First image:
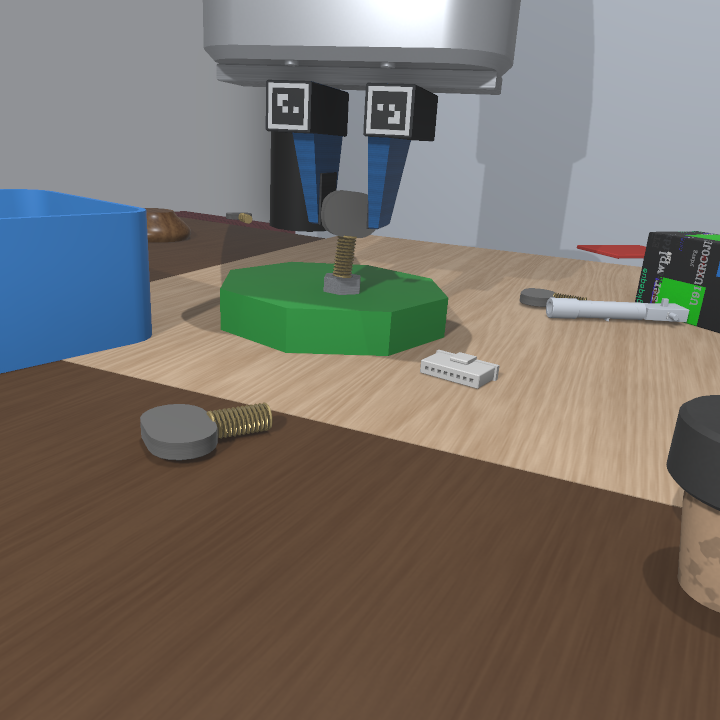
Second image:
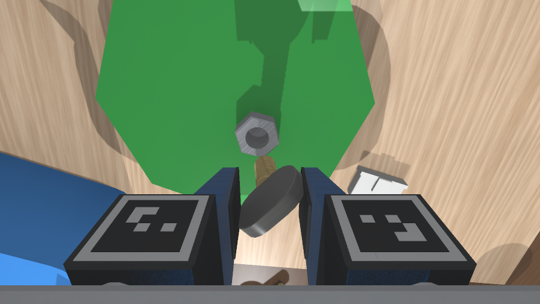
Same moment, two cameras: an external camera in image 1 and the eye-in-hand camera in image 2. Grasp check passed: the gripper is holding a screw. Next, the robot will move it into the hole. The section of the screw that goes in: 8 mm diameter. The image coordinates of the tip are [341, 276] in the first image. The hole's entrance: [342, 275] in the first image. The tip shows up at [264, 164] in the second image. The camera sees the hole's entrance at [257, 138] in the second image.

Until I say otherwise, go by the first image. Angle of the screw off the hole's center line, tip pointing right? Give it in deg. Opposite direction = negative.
-5
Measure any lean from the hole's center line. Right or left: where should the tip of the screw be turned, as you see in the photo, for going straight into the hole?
right
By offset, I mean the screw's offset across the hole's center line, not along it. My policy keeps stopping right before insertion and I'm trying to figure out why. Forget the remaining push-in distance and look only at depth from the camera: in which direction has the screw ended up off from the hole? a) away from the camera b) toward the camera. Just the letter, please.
b
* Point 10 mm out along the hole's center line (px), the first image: [343, 252]
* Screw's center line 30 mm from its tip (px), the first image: [352, 200]
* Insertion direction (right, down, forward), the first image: [-0.06, 0.94, 0.33]
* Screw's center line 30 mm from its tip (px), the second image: [271, 210]
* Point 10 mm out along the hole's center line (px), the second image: [256, 150]
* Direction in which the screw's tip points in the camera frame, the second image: [-0.08, -0.39, 0.92]
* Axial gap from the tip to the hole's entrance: 0.20 cm
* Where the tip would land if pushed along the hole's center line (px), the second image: [264, 162]
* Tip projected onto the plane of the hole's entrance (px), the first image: [341, 280]
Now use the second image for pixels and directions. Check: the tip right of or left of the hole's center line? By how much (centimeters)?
Right, 0.33 cm
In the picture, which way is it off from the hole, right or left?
right
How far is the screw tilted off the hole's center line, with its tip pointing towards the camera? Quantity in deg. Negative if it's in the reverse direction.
-3
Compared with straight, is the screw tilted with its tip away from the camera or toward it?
It's tilted with its tip away from the camera.
